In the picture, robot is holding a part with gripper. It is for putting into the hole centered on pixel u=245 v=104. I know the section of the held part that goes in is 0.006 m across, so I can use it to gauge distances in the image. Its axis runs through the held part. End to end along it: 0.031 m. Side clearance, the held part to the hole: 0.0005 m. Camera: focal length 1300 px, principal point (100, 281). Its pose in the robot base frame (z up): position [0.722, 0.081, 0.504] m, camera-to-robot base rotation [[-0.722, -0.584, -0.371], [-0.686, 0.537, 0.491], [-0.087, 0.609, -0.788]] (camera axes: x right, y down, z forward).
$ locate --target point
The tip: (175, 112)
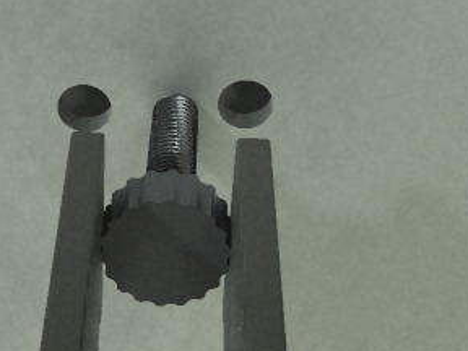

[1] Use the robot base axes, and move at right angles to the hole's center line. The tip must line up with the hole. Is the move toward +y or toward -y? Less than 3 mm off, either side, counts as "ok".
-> -y
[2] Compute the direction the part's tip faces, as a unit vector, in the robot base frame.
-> [0.00, 0.01, -1.00]
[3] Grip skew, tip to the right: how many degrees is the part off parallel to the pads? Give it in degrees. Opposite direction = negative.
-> 1
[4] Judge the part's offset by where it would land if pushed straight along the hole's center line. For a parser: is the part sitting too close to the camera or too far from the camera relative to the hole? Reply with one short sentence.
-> It is too far from the camera.
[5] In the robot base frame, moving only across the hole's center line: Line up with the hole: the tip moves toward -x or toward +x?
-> -x
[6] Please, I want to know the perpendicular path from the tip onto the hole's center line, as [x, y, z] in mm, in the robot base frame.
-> [-5.3, -7.1, 0.0]
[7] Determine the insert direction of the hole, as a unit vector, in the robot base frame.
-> [0.00, 0.00, -1.00]
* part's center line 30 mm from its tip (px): (165, 251)
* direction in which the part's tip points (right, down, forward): [0.08, -0.61, 0.79]
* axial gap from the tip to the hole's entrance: 0.000 m
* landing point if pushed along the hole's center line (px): (175, 112)
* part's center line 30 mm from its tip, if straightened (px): (164, 252)
